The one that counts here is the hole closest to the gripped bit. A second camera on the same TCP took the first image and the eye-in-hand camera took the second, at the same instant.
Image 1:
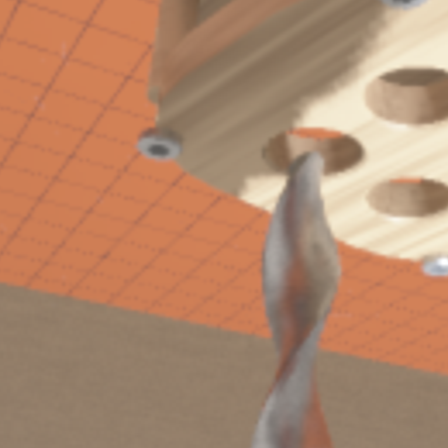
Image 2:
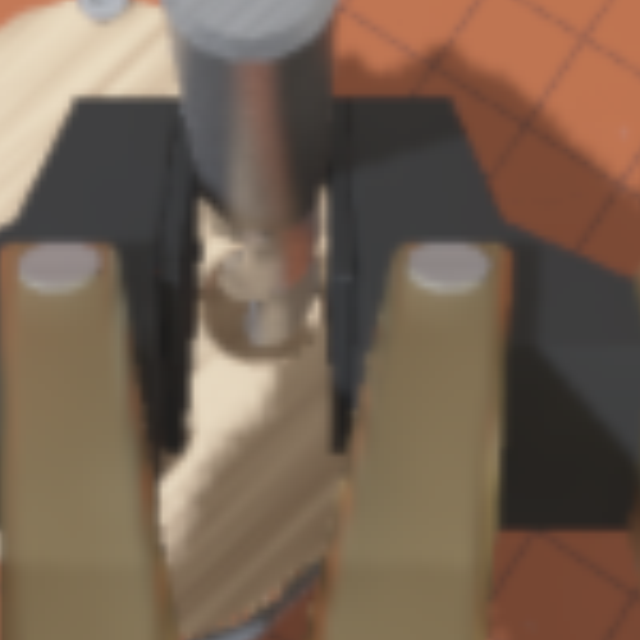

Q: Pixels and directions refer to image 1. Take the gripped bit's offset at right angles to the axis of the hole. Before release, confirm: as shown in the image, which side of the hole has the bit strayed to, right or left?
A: Left
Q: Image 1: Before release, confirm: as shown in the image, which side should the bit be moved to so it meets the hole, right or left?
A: Right
